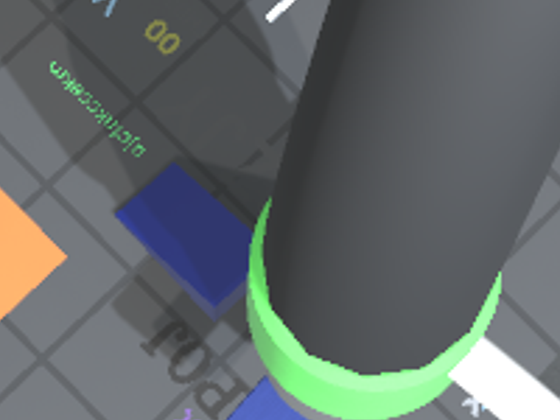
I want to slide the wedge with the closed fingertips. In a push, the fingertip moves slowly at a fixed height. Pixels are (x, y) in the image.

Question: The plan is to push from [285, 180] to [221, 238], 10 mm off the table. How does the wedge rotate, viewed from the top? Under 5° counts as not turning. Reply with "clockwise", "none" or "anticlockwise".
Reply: none
